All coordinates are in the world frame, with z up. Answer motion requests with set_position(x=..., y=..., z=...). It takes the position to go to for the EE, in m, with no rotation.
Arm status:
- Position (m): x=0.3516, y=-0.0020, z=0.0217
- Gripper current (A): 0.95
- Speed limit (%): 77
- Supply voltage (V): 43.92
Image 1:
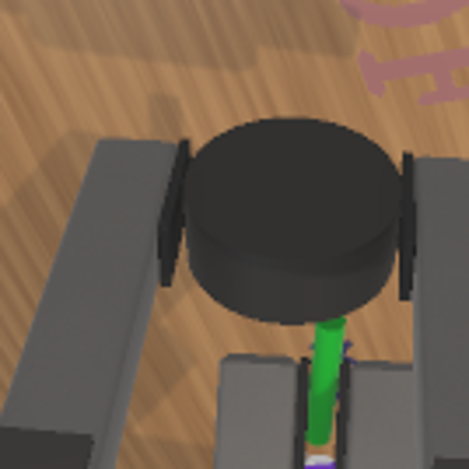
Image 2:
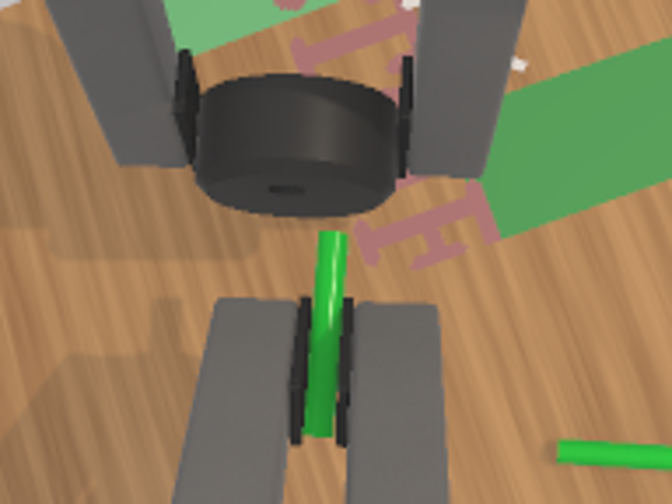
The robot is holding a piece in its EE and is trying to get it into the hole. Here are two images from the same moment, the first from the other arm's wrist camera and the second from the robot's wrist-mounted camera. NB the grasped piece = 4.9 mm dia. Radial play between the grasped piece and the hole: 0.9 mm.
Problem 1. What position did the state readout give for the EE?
x=0.3516, y=-0.0020, z=0.0217
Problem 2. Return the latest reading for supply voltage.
43.92 V
